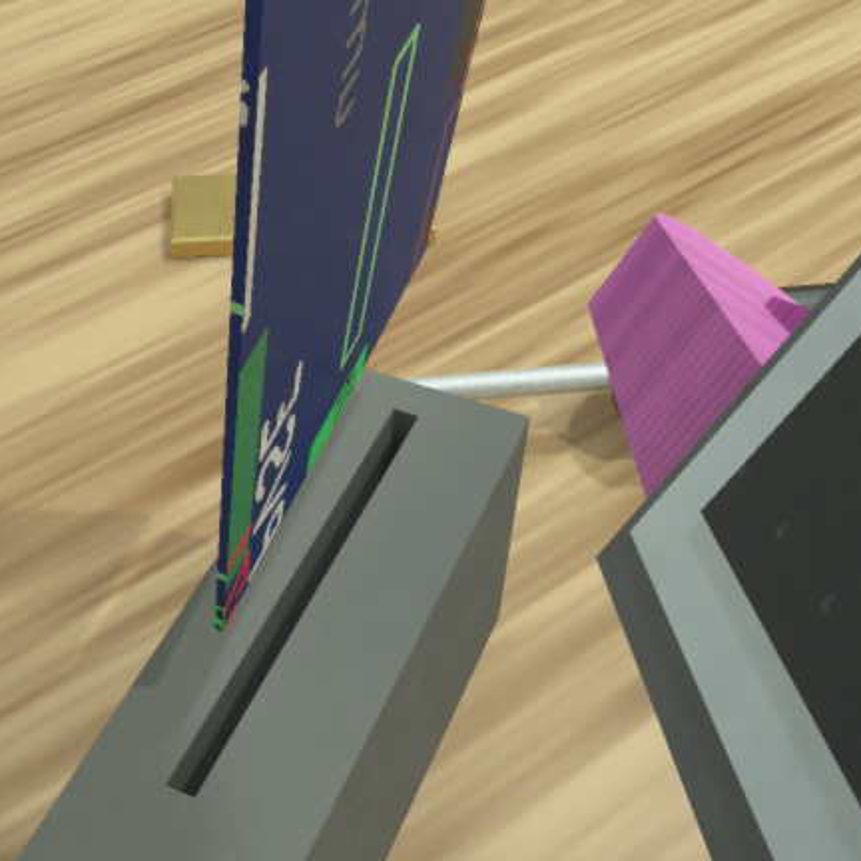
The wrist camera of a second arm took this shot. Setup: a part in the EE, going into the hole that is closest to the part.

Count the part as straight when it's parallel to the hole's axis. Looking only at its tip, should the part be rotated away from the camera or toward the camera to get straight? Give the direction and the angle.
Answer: Toward the camera, 9.7°
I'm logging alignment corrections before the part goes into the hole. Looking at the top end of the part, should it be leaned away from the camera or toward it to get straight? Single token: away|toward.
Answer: away
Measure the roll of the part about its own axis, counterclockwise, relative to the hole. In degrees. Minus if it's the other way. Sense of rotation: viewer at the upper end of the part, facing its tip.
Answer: 2.1
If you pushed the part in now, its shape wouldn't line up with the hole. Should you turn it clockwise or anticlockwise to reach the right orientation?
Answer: Turn it clockwise.
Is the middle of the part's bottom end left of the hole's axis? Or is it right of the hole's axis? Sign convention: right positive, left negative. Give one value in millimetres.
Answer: 3
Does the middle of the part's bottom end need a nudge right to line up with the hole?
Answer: No
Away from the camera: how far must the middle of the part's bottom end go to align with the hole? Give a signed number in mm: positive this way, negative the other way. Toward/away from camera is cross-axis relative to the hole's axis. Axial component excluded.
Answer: -10
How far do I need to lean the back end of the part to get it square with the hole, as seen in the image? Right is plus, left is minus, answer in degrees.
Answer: -6.5°
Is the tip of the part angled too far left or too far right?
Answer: Too far left
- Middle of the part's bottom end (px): (330, 422)
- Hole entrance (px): (306, 579)
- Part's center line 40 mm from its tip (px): (385, 105)
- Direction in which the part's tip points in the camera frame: [-0.09, 0.47, 0.88]
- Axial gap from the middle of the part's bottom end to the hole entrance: 13 mm
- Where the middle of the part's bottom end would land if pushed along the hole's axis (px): (331, 509)
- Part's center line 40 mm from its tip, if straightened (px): (323, 50)
